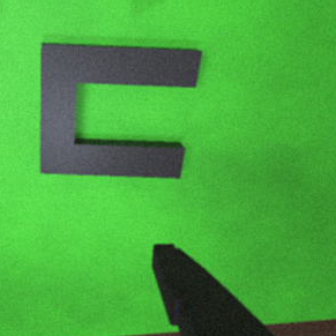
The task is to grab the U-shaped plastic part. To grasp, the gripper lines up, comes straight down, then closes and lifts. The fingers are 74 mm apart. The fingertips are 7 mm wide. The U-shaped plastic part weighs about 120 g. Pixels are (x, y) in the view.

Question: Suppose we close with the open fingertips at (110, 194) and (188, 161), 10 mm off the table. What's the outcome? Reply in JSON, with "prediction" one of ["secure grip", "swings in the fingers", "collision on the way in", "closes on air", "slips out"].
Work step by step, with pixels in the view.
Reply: Way in: clear.
The fingers overlap it by 6 mm from their tips.
They meet a corner or a slope.
That's too steep for friction to hold.
Answer: {"prediction": "slips out"}
